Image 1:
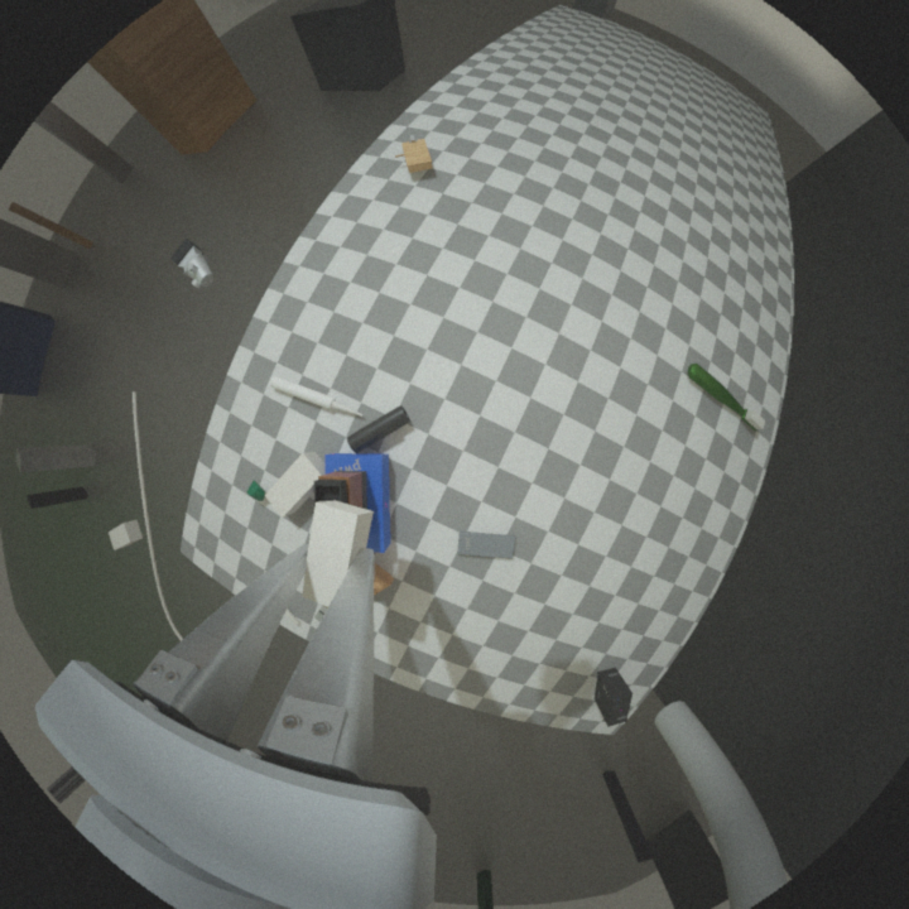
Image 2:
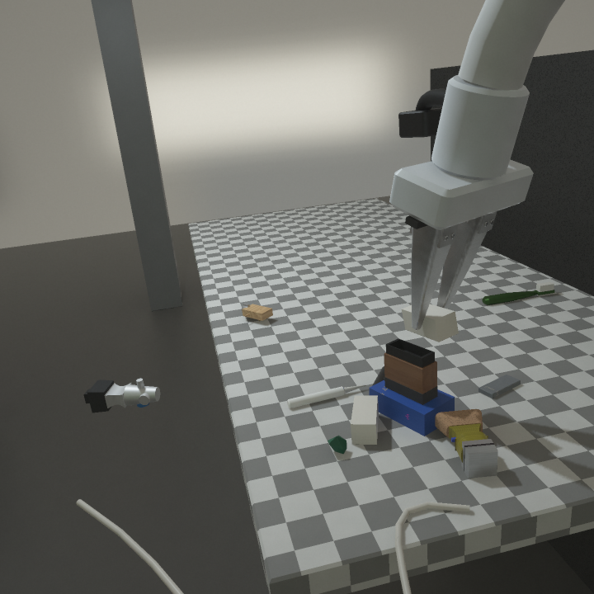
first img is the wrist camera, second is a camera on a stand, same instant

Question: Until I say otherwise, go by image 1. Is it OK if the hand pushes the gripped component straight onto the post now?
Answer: Not yet. Tilt the gripped component's tail end 4° to the right and 8° toward the bottom of the picture, pivoting on its leading end. Roll it 12° anticlockwise, as seen from its tail end. Shift the gripped component 14.9 mm to the left and 12.8 mm toward the top of the picture. Then guide it straight on.
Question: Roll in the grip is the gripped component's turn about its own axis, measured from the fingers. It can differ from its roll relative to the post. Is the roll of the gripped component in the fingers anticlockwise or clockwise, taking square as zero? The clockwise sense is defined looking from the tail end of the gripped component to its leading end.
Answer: Clockwise
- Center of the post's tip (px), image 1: (328, 519)
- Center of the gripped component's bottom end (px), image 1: (345, 550)
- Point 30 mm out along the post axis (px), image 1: (306, 532)
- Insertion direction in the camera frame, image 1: [0.00, -0.03, 1.00]
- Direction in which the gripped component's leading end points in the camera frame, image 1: [0.08, 0.10, 0.99]
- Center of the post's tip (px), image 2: (409, 348)
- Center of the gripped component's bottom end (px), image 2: (431, 331)
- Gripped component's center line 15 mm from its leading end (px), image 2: (428, 316)
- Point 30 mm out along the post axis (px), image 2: (409, 317)
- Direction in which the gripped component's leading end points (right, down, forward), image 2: [0.23, 0.93, 0.28]
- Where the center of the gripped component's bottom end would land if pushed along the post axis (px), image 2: (431, 346)
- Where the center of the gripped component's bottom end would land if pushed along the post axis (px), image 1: (354, 542)
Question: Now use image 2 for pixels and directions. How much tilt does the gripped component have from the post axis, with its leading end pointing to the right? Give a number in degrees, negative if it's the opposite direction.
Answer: 9
